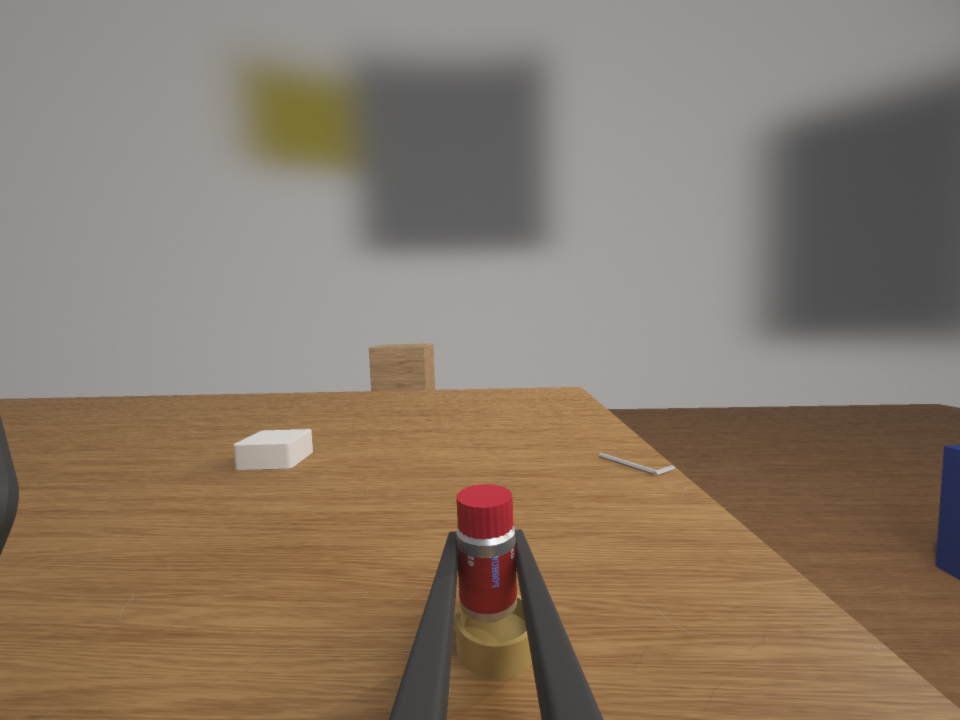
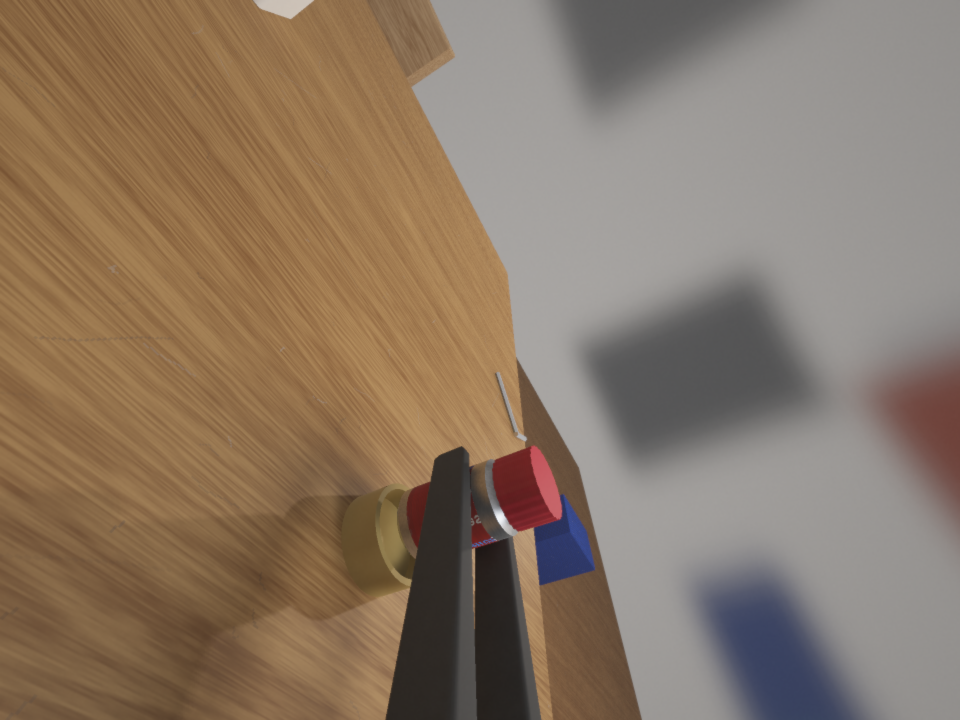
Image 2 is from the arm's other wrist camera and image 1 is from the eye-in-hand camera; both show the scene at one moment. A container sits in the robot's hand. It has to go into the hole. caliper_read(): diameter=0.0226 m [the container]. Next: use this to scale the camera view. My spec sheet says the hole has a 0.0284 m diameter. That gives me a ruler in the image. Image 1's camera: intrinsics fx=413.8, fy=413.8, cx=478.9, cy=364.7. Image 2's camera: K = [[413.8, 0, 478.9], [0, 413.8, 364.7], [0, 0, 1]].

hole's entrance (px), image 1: [496, 615]
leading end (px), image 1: [488, 605]
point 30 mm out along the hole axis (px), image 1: [494, 543]
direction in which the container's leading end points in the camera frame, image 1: [0.04, 0.99, 0.11]
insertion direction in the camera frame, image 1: [0.03, 1.00, 0.09]
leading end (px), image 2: [414, 526]
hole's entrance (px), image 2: [406, 531]
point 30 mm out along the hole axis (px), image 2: [487, 503]
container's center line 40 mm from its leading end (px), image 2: [529, 487]
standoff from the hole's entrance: 5.2 mm
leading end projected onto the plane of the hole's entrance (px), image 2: [400, 531]
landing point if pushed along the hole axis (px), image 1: [488, 618]
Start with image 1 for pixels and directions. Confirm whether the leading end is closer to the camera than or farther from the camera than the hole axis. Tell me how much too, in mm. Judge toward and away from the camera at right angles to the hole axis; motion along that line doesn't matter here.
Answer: closer, 1.4 mm
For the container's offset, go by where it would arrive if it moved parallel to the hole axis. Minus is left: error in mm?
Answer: -3.0 mm
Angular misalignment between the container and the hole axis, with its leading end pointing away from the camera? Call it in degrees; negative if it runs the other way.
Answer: 0.9
